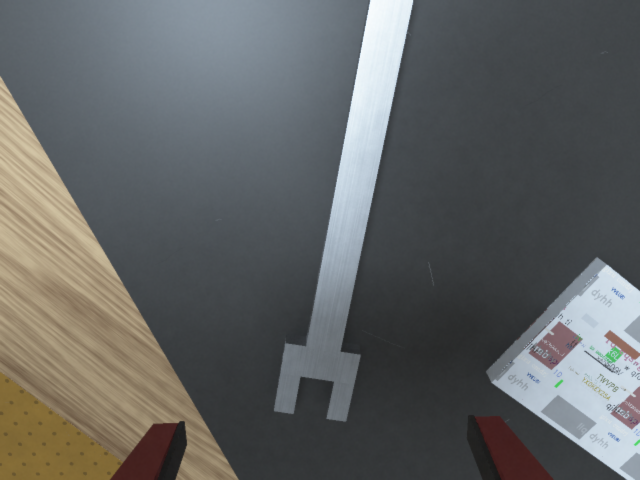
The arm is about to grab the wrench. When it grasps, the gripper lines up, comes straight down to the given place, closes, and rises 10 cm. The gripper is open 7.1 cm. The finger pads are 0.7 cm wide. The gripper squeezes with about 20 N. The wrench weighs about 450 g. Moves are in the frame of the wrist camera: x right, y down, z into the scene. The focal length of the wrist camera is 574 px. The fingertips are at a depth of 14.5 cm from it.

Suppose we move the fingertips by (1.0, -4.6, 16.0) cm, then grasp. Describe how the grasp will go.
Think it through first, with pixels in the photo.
Open fingertips: (275, 244) and (409, 241)
Their height above the table: 0.7 cm
Way in: clear.
The fingers overlap it by 0.5 cm from their tips.
Width at the pads: 2.0 cm
Once gripped, the pads press on it about 10° from head-on.
Weight: about 450 g
Center of mass: (342, 243), 0.1 cm horizontally from the middle of where it's gripped
The pads can hold that.
Answer: It's held firmly, and lifts cleanly.
